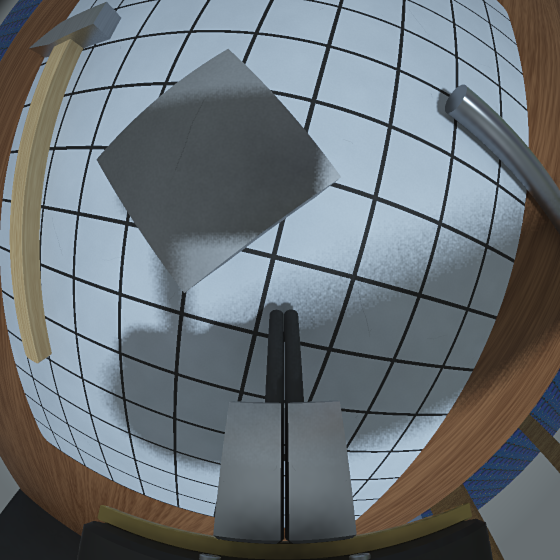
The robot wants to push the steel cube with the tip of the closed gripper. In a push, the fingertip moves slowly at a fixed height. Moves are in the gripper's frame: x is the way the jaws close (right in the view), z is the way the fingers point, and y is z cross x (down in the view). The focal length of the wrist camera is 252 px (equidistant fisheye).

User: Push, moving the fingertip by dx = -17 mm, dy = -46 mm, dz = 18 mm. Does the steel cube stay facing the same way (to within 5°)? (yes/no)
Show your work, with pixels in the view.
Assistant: The push goes from (283, 320) to (246, 217).
In the view, it goes mostly up.
The center of mass is at (222, 175). Projected to the push's height, it's at (234, 184).
The push's line passes through the center of mass.
Pushing up, through the center of mass, slides it with almost no turn.
Answer: yes

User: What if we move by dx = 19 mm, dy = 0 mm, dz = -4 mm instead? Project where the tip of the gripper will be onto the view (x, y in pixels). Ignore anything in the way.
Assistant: (323, 325)
